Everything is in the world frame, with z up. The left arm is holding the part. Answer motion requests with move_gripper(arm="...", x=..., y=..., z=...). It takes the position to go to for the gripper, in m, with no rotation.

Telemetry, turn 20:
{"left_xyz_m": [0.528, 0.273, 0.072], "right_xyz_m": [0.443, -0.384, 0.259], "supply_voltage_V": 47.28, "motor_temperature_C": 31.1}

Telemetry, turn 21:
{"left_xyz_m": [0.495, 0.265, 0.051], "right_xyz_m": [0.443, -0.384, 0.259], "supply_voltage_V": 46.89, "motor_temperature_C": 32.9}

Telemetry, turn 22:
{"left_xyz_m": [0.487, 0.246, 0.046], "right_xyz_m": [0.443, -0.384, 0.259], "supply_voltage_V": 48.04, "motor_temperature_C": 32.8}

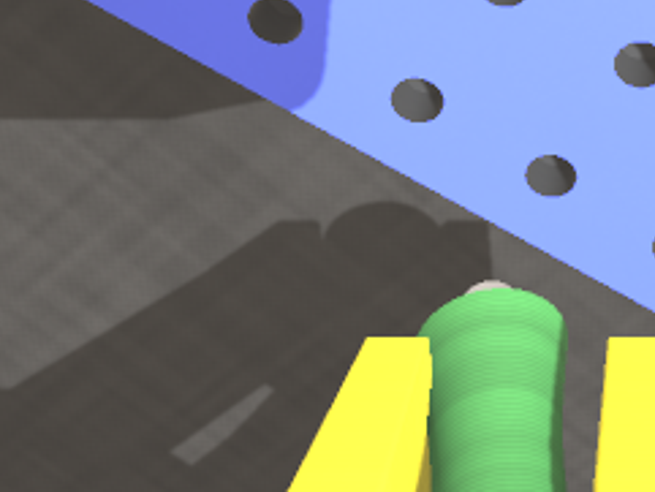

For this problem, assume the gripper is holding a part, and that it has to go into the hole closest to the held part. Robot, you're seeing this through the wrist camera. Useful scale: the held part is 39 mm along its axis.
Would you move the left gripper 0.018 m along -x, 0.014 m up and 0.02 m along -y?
move_gripper(arm="left", x=0.469, y=0.226, z=0.060)
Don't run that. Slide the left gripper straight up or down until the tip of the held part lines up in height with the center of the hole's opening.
move_gripper(arm="left", x=0.487, y=0.246, z=0.025)
